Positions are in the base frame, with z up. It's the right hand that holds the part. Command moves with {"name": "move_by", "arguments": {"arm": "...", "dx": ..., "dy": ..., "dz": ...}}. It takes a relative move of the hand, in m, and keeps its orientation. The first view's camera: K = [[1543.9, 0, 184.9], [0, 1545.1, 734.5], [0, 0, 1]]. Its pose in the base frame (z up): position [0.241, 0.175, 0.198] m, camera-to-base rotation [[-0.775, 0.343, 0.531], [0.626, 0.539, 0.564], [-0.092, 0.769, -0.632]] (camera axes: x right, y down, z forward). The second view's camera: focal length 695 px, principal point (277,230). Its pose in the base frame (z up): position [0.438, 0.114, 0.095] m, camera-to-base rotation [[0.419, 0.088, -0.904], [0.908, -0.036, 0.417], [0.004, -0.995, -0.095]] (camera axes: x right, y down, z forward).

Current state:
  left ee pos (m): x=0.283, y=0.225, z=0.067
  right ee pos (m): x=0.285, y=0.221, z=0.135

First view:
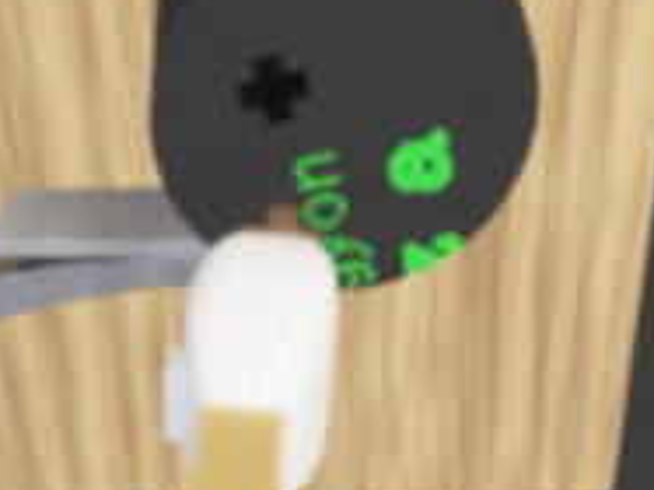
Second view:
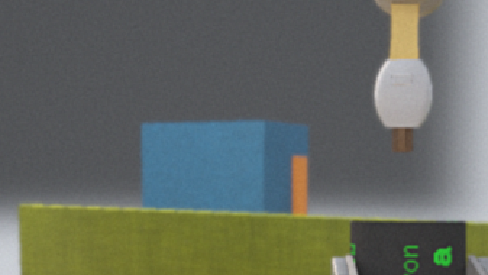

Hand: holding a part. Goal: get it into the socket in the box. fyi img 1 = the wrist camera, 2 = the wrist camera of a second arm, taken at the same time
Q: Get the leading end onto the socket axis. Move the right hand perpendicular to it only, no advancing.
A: {"name": "move_by", "arguments": {"arm": "right", "dx": -0.001, "dy": -0.002, "dz": 0.000}}
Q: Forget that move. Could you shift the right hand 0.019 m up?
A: {"name": "move_by", "arguments": {"arm": "right", "dx": 0.000, "dy": 0.000, "dz": 0.019}}
